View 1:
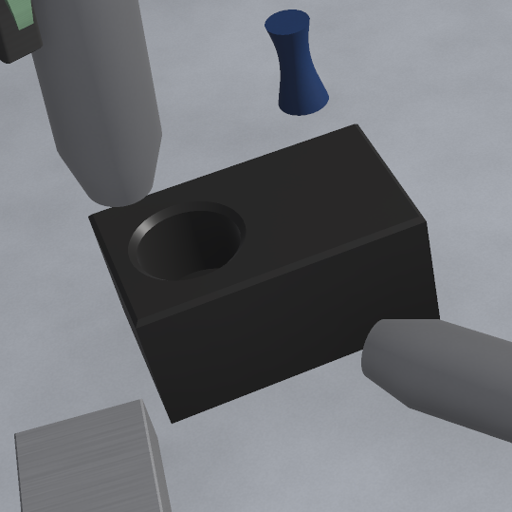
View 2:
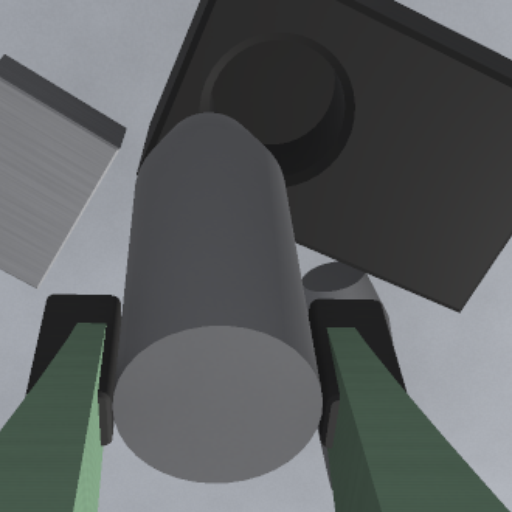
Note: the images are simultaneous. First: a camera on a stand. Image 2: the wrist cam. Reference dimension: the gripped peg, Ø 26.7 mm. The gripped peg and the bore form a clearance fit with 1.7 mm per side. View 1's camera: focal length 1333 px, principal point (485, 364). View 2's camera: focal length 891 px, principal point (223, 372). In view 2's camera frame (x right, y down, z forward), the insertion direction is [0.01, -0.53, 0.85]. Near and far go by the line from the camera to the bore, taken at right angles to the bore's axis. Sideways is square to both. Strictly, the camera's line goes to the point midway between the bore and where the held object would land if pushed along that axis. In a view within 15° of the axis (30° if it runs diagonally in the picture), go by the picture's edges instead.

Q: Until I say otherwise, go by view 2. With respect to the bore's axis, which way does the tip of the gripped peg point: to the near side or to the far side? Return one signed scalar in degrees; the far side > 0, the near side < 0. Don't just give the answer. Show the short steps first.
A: If it were straight, the gripped peg would be seen about 19° from end-on
It's seen about 26° from end-on
Its back end leans 26 - 19 = 7° to the far side, so its tip points to the near side
Answer: -7
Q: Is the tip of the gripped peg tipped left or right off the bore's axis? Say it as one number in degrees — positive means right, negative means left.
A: -2
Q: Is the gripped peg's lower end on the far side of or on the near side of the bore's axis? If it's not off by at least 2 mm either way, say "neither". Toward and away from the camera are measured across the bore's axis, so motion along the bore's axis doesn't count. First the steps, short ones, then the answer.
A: View 2: tip at (208, 156), bore at (277, 113)
View 1: tip at (119, 184), bore at (187, 239)
Let g be the gap along the axis, d the offset away from view 2's camera, and s the offset to the right in view 2
s ≈ -14.2 mm
In view 2 it looks 5.7 mm out along the axis: 0.28 g + 0.95 d + 0.12 s = 5.7
In view 1 it looks 18.9 mm out along the axis: 0.78 g - 0.53 d + 0.34 s = 18.9
Solving: g = 29.8 mm, d = -1.0 mm
Answer: neither
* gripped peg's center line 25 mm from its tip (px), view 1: (102, 109)
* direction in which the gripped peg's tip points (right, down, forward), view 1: [-0.04, 0.64, 0.76]
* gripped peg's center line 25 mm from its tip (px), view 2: (211, 222)
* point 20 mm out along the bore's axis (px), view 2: (281, 142)
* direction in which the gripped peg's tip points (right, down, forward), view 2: [-0.03, -0.63, 0.77]
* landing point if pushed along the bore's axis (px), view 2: (212, 112)
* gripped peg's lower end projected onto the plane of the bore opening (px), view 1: (148, 267)
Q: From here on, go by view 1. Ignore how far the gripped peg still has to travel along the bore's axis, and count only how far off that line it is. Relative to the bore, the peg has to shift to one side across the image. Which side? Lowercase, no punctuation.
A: right
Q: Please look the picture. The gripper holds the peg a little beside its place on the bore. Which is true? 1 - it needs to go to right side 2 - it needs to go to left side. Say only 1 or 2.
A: 1
